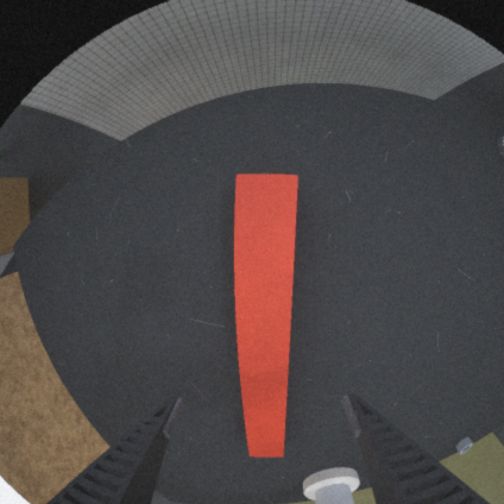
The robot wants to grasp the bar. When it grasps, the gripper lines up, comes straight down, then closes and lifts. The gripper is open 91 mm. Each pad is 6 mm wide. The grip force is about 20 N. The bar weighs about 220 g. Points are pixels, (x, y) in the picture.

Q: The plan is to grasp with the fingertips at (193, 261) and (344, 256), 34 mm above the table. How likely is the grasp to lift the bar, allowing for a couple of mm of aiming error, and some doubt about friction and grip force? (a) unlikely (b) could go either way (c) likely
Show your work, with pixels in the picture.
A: Way in: clear.
Between the pads: nothing. They close 8 mm short of it.
Answer: a
